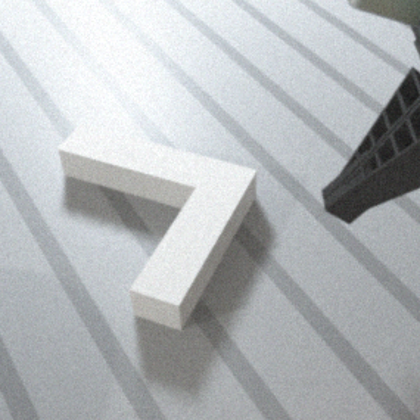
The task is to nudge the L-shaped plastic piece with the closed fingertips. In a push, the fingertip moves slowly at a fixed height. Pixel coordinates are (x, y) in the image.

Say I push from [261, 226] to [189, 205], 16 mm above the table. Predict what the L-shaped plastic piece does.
It slides along with almost no turn.
